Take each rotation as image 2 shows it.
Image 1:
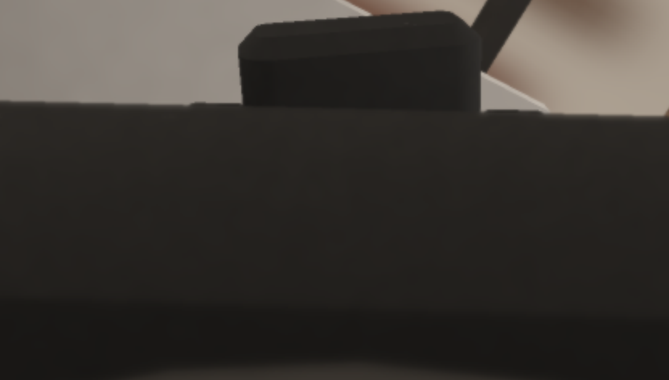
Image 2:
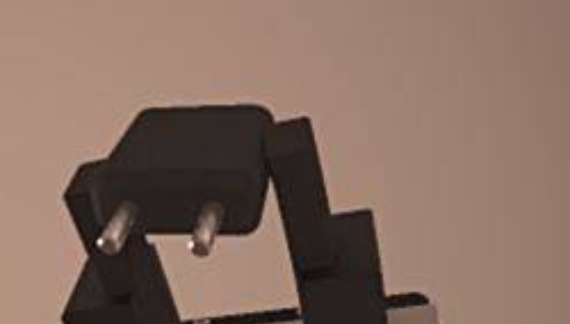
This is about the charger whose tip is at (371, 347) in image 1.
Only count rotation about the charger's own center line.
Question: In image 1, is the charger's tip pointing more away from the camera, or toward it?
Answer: away
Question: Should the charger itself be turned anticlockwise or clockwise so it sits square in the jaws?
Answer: anticlockwise
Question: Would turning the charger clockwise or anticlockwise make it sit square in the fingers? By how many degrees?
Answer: anticlockwise, 9.6 degrees
